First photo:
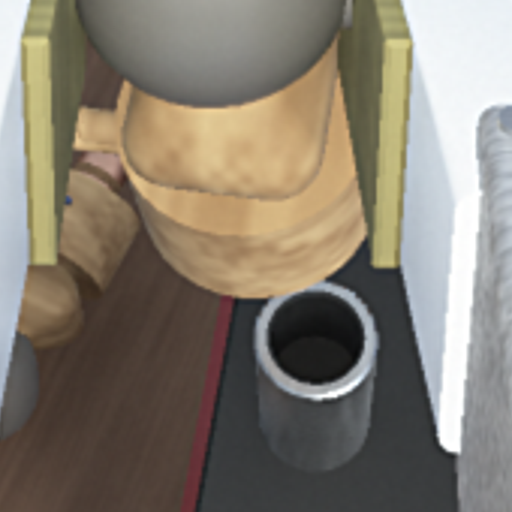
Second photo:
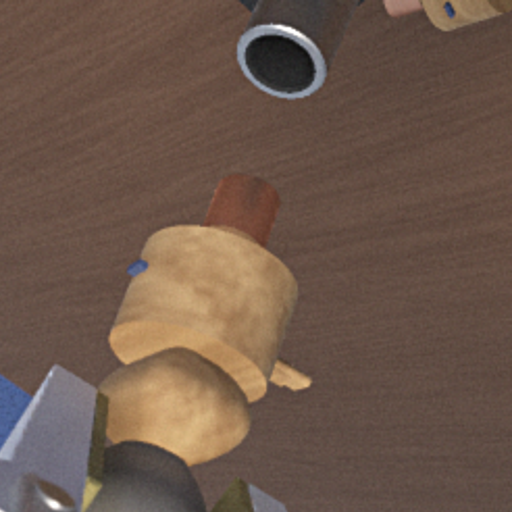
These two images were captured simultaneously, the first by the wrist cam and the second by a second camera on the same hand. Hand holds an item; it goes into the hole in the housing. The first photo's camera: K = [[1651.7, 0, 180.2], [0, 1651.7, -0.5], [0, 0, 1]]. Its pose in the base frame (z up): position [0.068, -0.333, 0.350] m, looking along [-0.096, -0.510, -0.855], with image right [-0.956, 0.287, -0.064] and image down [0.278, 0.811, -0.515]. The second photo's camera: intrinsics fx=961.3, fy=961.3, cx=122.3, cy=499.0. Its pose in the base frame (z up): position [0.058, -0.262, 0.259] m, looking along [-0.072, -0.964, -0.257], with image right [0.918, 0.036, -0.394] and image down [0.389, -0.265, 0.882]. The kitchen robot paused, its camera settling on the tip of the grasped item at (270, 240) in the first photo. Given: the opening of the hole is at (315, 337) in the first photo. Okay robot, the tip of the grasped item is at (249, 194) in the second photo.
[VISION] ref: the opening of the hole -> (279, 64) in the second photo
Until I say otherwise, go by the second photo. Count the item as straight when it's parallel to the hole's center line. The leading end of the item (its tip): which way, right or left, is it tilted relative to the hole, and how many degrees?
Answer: Left, 3.7°

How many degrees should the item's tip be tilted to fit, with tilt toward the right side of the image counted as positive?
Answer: 3.7°

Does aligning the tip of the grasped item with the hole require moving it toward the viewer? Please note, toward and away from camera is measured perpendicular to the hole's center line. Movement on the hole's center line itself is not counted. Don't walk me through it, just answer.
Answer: Yes

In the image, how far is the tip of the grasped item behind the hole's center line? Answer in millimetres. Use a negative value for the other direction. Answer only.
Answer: 5.6

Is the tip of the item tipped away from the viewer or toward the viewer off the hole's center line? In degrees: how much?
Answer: 0.8° toward

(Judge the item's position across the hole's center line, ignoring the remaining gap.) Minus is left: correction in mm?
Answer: -4.5 mm

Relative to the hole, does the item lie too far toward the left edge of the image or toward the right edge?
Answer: It lies too far toward the right edge.
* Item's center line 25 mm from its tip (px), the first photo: (251, 152)
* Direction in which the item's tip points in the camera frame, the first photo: [0.13, 0.51, 0.85]
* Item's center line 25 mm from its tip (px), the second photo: (204, 317)
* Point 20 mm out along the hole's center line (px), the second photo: (238, 154)
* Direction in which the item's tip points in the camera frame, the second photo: [0.34, -0.91, 0.24]
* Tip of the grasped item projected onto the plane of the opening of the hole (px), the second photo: (293, 95)
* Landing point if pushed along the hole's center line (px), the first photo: (273, 305)

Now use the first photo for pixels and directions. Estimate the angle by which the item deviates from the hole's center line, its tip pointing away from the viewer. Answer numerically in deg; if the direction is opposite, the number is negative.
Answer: 0.0

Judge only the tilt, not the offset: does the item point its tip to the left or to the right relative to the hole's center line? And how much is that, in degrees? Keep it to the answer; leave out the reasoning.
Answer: 3.8° right

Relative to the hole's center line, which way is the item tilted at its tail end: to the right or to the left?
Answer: Left
